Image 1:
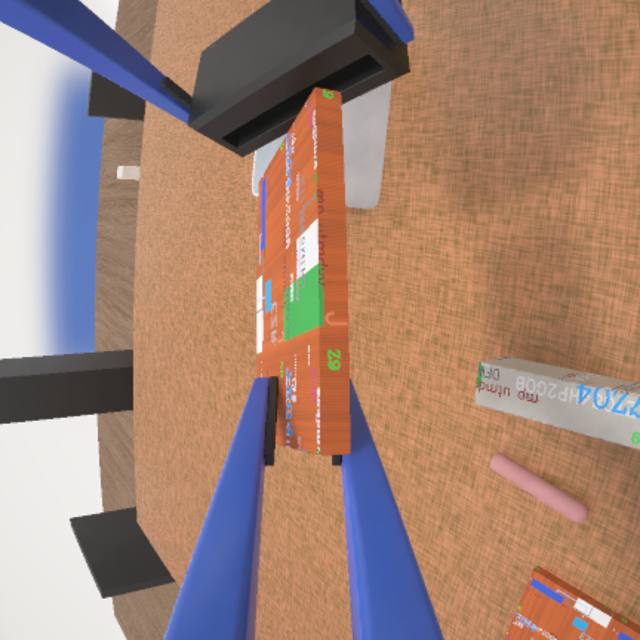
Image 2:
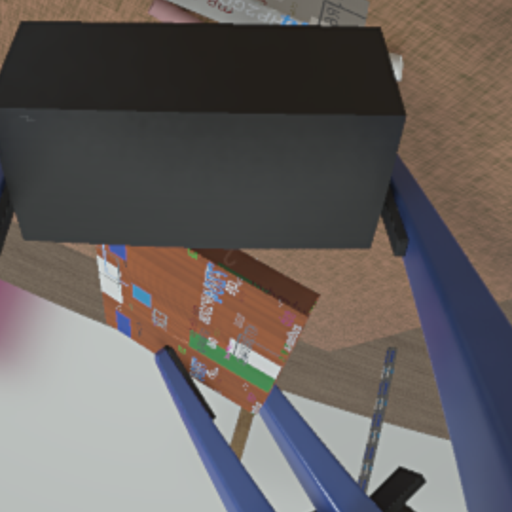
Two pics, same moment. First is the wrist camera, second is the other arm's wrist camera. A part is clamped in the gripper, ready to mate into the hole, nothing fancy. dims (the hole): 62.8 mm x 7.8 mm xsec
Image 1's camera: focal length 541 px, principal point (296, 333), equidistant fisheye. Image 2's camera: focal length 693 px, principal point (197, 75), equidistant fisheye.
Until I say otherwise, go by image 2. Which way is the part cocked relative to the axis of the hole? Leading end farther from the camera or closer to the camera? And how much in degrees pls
closer, 8°
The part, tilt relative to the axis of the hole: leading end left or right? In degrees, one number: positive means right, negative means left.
4
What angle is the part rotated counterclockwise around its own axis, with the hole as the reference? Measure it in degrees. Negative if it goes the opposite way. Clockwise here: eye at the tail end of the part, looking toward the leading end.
30
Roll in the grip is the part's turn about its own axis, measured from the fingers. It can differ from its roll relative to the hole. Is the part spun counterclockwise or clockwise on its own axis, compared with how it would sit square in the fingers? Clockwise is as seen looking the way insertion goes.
clockwise
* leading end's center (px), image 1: (293, 143)
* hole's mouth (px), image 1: (295, 105)
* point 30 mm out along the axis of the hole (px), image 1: (291, 184)
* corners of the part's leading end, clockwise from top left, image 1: (315, 87), (340, 91), (277, 183), (258, 181)
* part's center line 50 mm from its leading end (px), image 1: (293, 306)
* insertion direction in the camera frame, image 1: [0.04, -0.96, 0.29]
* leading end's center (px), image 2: (200, 241)
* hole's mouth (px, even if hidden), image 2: (200, 199)
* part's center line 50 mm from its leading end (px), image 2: (189, 321)
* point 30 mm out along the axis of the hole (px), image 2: (201, 276)
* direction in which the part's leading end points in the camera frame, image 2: [0.06, -0.68, -0.73]
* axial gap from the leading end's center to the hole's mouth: 15.1 mm
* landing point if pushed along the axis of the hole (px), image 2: (200, 199)
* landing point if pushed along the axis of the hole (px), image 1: (295, 105)
